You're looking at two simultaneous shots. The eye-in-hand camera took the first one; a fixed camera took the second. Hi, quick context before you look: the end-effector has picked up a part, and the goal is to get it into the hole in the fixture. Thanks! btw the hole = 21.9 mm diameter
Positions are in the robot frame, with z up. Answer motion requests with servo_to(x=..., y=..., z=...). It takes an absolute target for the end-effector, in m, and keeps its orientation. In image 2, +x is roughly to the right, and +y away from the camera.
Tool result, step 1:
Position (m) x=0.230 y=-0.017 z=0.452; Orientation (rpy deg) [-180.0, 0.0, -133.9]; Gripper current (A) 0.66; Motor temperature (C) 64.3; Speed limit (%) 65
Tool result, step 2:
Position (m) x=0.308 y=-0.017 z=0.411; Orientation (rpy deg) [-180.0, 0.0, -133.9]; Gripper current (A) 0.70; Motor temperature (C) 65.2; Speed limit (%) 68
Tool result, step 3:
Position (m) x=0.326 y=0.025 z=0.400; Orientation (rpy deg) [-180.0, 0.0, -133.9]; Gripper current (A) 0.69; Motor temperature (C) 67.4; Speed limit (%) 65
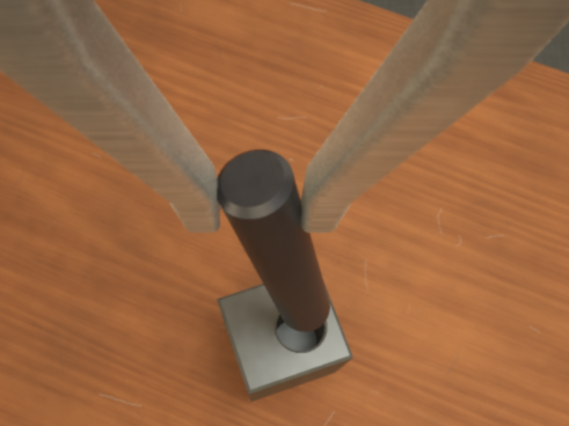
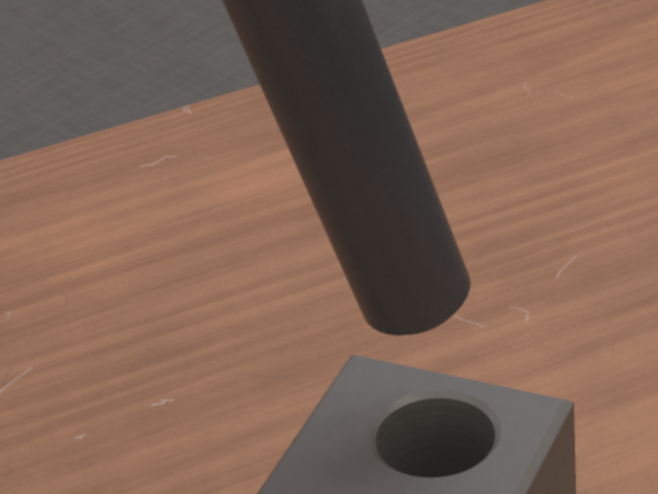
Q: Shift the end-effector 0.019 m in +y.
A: servo_to(x=0.326, y=0.044, z=0.400)
